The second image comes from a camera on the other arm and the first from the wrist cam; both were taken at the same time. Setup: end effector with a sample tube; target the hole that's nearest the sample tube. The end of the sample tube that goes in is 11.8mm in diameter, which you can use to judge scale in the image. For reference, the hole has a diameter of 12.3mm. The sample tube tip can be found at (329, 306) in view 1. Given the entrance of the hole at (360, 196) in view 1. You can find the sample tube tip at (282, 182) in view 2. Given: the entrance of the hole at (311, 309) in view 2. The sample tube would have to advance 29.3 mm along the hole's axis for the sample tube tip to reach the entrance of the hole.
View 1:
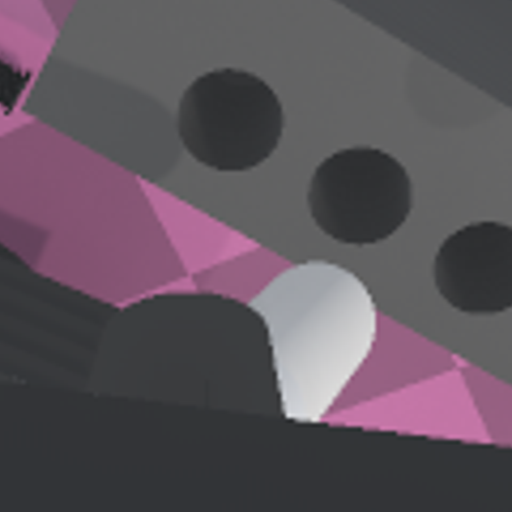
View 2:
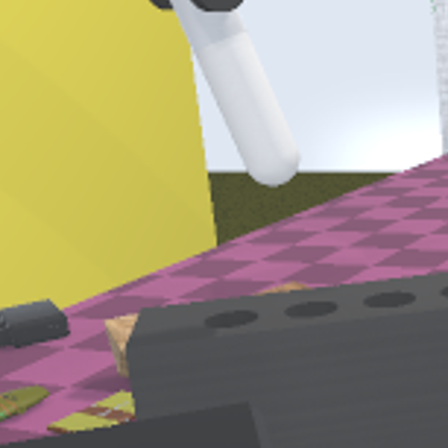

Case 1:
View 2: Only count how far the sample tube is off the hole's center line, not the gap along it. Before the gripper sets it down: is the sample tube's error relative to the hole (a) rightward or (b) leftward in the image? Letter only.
b
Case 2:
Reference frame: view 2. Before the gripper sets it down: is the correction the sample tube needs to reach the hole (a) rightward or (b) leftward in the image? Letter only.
a
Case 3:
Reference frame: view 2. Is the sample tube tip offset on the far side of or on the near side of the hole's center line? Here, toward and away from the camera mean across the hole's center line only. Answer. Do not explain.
near side
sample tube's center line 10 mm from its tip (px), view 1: (304, 335)
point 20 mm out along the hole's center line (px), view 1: (360, 273)
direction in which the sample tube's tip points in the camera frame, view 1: [0.31, -0.37, 0.88]
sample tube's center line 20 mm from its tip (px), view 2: (244, 95)
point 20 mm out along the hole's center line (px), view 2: (301, 222)
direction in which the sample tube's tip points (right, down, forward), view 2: [0.37, 0.90, 0.24]
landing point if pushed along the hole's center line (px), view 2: (297, 312)
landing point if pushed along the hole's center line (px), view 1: (333, 190)
